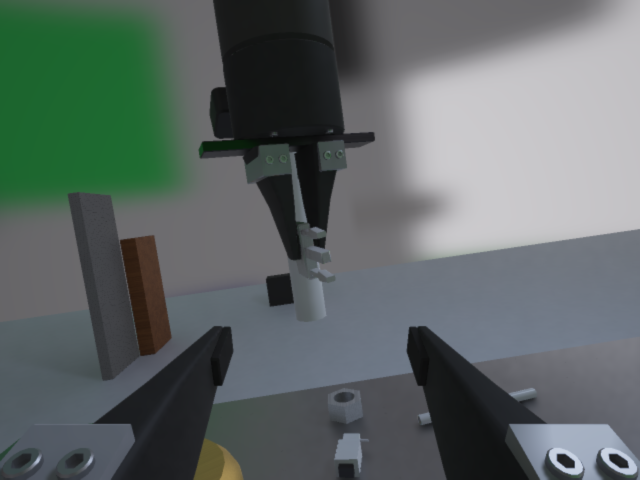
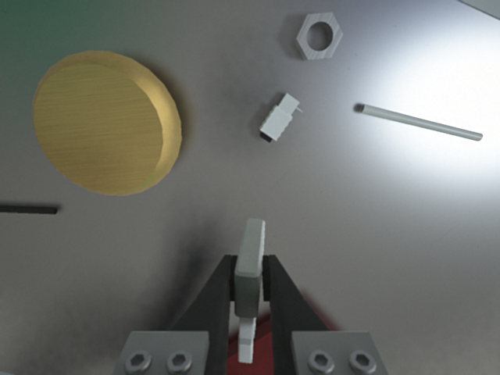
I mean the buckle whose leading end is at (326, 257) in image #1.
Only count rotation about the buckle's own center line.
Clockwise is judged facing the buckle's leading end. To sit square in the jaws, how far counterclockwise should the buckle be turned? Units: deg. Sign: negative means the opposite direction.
-6
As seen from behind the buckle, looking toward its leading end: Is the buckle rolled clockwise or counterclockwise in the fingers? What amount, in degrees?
6° clockwise
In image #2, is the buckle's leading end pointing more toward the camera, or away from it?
away
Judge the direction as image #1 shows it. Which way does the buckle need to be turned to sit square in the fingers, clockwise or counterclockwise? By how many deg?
6° clockwise
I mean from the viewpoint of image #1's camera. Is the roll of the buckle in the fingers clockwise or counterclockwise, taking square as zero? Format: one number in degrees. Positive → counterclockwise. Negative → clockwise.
6
